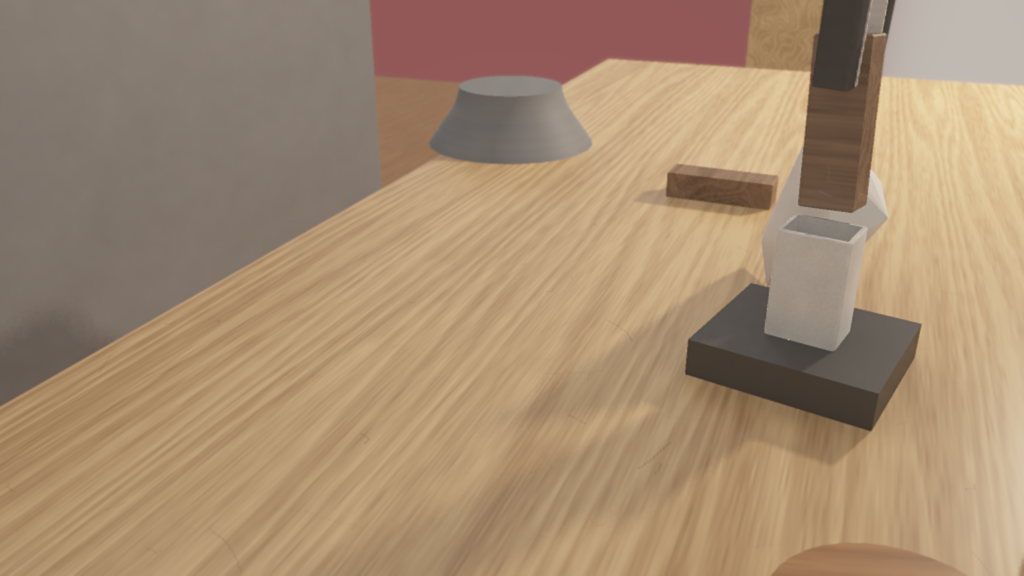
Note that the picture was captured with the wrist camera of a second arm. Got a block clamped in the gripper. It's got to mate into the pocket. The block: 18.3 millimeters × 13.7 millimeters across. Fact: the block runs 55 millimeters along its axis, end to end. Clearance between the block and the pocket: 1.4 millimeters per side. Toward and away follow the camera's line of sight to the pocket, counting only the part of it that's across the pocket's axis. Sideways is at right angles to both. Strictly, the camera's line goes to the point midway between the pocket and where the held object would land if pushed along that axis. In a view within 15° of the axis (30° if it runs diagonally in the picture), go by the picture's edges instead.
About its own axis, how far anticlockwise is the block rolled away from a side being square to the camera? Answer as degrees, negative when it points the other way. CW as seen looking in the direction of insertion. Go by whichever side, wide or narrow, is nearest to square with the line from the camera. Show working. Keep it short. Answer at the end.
Across its tip, its midline runs from x=806, y=202 to x=858, y=209
Square to the camera, that would run from x=805, y=204 to x=859, y=207
So it's rolled about 18° clockwise
=> -18
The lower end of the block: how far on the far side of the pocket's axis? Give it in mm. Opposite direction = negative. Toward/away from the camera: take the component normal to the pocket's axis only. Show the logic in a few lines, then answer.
Tip at x=831, y=206, pocket at x=822, y=227
Gap along the axis ≈ 3.5 mm
Pushed straight in, it lands at x=830, y=215
Its miss has a component of 12.6 px further from the camera
Scale that way ≈ 0.98 px/mm
Offset = 12.6 / 0.98 = 12.9 mm
=> +12.9
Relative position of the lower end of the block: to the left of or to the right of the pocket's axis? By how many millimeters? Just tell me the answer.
1.8 mm right
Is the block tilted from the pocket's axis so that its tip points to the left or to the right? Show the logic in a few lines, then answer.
Tip at x=831, y=206
30 mm back along its center line: x=841, y=115
If it were straight, that would be at x=845, y=117
The difference has a component of 4.2 px to the left
At about 3.29 px/mm, that's 4.2 / 3.29 = 1.3 mm
Its top leans asin(1.3 / 30) = 2° that way, so its tip points to the right
=> right
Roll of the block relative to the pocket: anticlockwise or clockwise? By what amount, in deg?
3° clockwise
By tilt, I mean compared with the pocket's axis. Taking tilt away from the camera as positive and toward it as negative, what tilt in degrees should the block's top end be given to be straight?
-5°
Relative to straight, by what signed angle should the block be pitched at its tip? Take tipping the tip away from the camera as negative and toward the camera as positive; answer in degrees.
-5°
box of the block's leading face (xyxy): [799, 199, 864, 213]
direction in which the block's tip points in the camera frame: [0.01, 0.95, 0.32]
